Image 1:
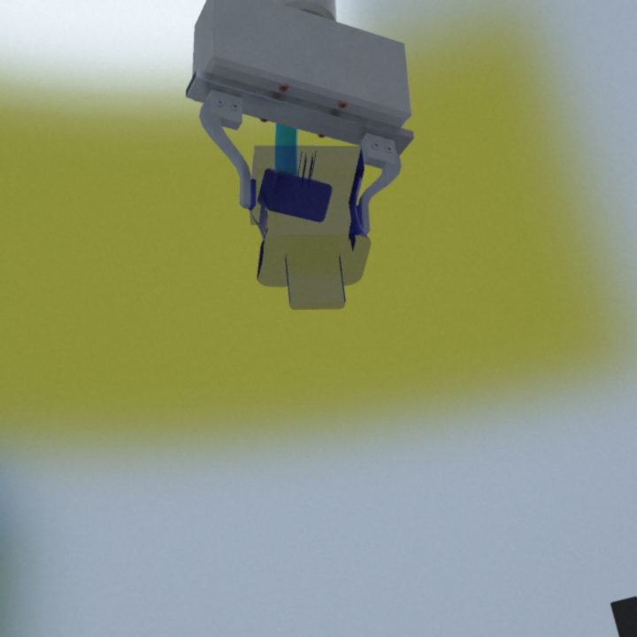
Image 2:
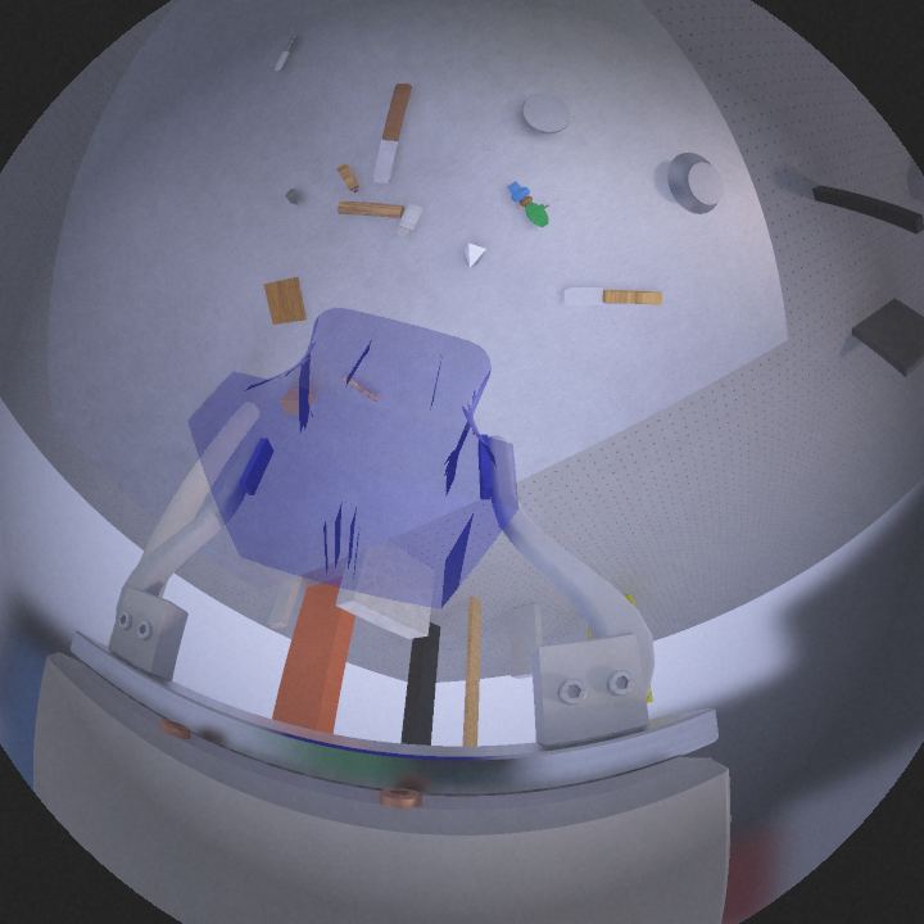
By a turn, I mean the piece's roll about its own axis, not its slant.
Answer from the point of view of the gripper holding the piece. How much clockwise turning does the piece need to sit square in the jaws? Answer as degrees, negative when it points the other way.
-18
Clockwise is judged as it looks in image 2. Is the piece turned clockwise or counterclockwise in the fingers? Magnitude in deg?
clockwise, 18°
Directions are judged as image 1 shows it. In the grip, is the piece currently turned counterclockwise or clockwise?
counterclockwise
